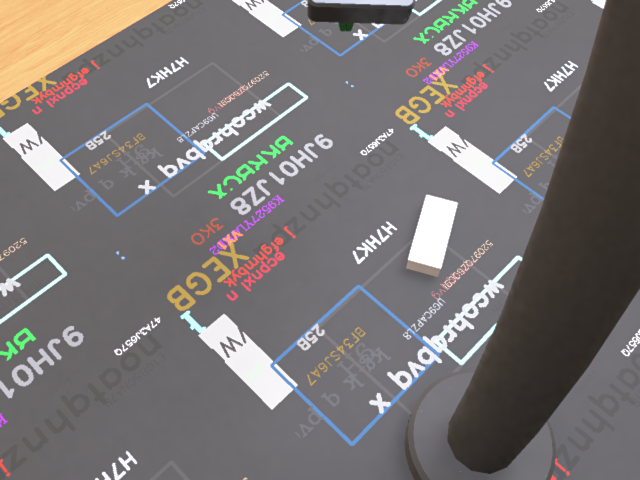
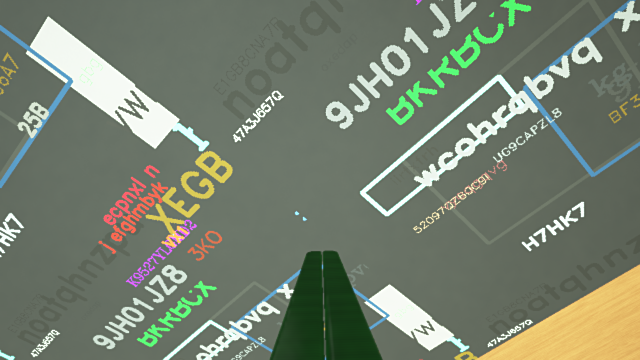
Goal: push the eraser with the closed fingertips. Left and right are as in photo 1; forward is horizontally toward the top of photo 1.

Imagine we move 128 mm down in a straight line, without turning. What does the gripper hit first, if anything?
The table
